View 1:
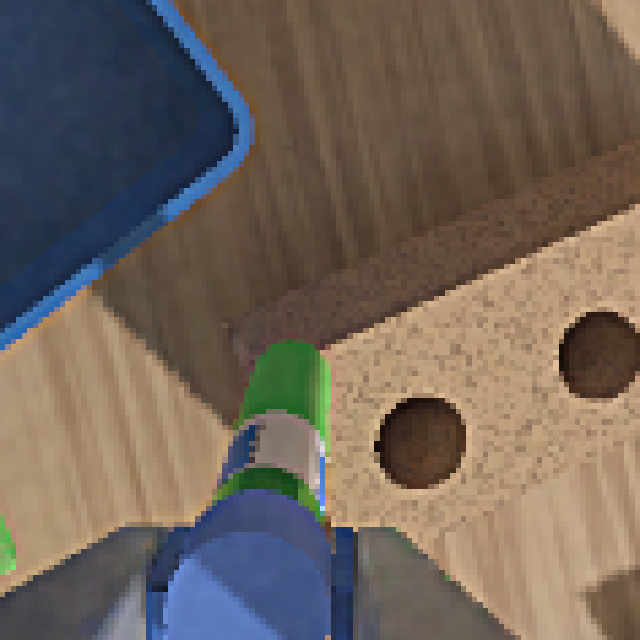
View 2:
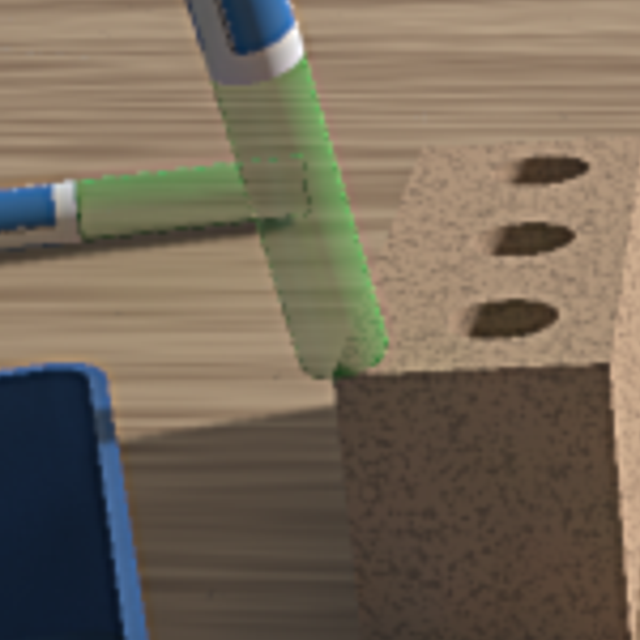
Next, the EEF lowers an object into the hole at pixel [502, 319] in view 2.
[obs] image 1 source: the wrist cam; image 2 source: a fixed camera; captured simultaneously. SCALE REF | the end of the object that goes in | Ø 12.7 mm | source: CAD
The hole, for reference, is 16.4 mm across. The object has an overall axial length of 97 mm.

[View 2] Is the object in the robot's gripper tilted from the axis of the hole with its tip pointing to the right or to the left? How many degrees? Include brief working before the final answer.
Tip at [345, 356]
50 mm back along its center line: [251, 45]
If it were straight, that would be at [307, 6]
The difference has a component of 56.9 px to the left
At about 7.61 px/mm, that's 56.9 / 7.61 = 7.5 mm
Its tail end leans asin(7.5 / 50) = 9° that way, so its tip points to the right
Answer: 9° right
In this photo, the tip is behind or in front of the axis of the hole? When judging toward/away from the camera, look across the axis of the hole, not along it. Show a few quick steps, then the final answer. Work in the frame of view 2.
View 2: tip at [345, 356], hole at [502, 319]
View 1: tip at [292, 377], hole at [421, 442]
Let g be the gap along the axis, d the offset away from view 2's camera, and s the offset to the right in view 2
s ≈ -22.7 mm
In view 2 it looks -3.2 mm out along the axis: 0.94 g + 0.34 d + 0.01 s = -3.2
In view 1 it looks 6.0 mm across the axis (down is positive): -0.96 d + 0.3 s = 6.0
Solving: g = 1.7 mm, d = -13.3 mm
Answer: in front
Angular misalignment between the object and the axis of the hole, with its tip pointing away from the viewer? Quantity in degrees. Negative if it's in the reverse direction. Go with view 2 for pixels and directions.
13
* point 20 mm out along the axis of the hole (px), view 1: [463, 478]
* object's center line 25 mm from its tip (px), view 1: [285, 416]
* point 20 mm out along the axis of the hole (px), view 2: [491, 186]
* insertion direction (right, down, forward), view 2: [0.08, 0.95, 0.32]
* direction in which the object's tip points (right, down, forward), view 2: [0.21, 0.83, 0.52]
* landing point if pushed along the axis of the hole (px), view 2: [346, 367]
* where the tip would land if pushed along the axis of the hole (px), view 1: [289, 375]
